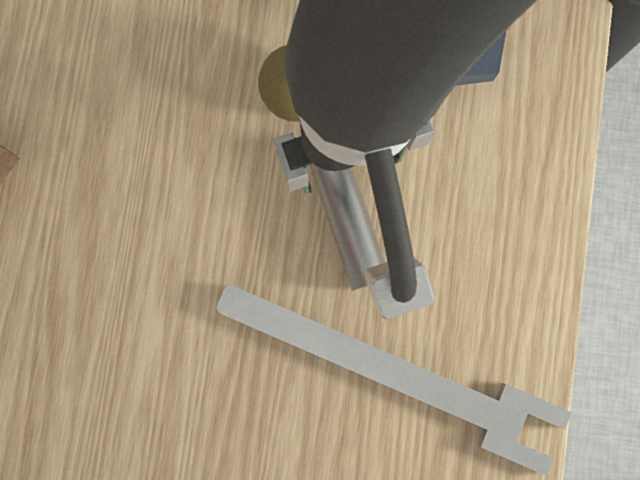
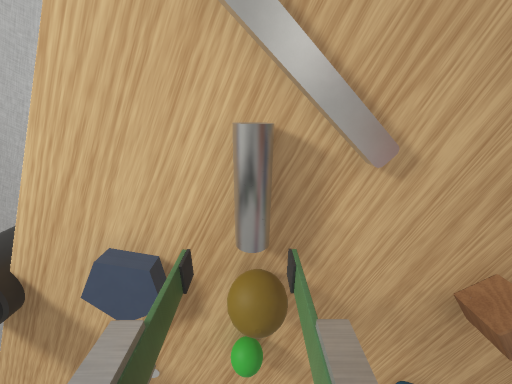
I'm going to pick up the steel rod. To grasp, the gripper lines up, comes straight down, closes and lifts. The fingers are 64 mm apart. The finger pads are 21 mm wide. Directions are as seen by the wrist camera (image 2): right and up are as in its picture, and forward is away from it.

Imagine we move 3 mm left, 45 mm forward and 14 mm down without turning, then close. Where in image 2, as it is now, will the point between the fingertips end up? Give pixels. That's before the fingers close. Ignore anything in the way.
[240, 260]

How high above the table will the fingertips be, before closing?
35 mm

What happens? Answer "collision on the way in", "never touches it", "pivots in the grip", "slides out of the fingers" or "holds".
never touches it
